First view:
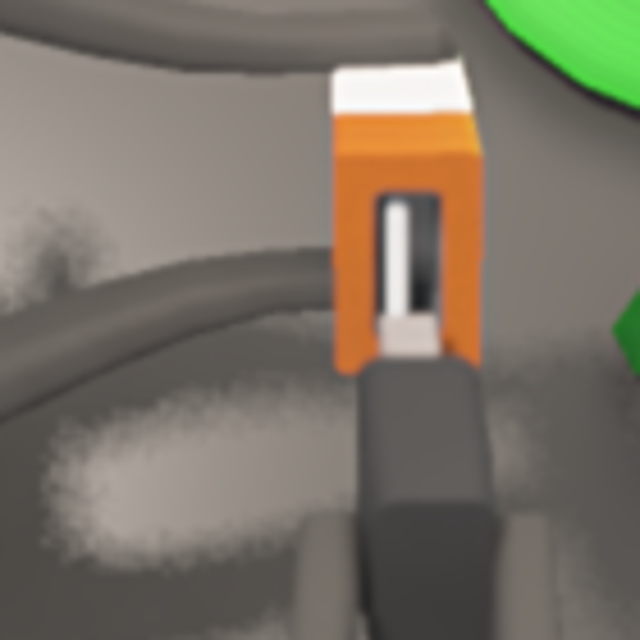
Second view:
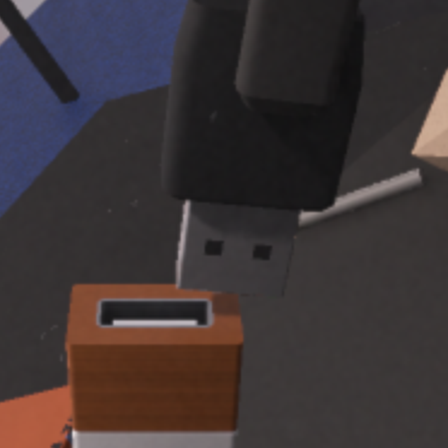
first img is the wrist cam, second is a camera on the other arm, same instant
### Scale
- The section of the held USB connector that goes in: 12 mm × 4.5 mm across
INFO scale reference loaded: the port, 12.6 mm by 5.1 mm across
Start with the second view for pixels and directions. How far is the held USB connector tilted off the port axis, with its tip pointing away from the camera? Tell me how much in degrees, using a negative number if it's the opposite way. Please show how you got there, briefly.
Tip at (229, 284)
10 mm back along its center line: (242, 204)
If it were straight, that would be at (233, 205)
The difference has a component of 1.3 px further from the camera
At about 4.48 px/mm, that's 1.3 / 4.48 = 0.3 mm
Its back end leans asin(0.3 / 10) = 2° that way, so its tip points nearer to the camera
=> -2

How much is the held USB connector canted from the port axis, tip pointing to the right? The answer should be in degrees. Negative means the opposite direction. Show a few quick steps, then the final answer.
Tip at (229, 284)
10 mm back along its center line: (242, 204)
If it were straight, that would be at (233, 205)
The difference has a component of 9.2 px to the right
At about 9.35 px/mm, that's 9.2 / 9.35 = 1.0 mm
Its back end leans asin(1.0 / 10) = 6° that way, so its tip points to the left
=> -6

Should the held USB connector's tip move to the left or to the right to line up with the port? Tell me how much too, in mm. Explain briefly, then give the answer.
Tip at (229, 284), port at (154, 313)
Gap along the axis ≈ 4.1 mm
Pushed straight in, it lands at (227, 314)
Its miss has a component of 72.6 px to the right
Scale that way ≈ 8.61 px/mm
Offset = 72.6 / 8.61 = 8.4 mm
=> 8.4 mm left
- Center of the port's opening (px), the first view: (408, 265)
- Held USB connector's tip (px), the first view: (406, 376)
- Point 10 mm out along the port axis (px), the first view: (412, 309)
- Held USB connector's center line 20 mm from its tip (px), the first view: (422, 507)
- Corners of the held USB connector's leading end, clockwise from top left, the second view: (176, 269), (279, 278), (283, 299), (176, 290)
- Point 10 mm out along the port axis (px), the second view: (154, 237)
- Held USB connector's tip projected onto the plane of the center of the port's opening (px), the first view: (404, 356)

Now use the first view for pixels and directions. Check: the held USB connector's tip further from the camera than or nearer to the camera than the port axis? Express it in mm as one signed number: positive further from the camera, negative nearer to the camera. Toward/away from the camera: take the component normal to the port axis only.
+8.4

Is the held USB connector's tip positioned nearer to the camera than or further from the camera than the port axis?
Further
